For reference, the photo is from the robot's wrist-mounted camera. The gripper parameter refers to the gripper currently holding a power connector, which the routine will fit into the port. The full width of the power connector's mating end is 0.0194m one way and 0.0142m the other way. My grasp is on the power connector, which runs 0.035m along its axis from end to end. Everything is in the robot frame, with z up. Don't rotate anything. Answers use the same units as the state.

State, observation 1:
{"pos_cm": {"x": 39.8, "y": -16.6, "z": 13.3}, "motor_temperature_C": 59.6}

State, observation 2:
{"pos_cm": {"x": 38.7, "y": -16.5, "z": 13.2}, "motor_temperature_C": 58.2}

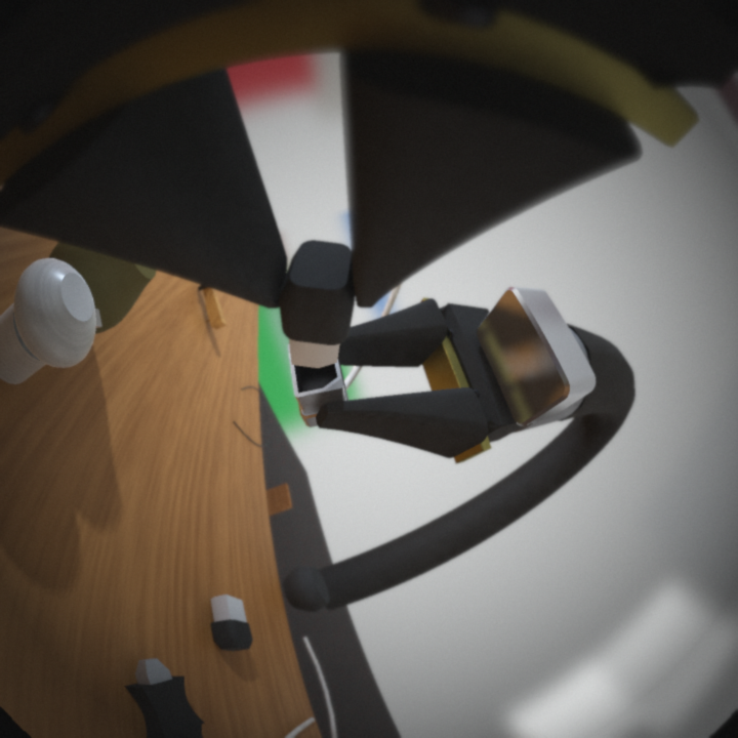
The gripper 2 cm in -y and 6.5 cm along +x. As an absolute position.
{"x": 45.2, "y": -18.5, "z": 13.2}
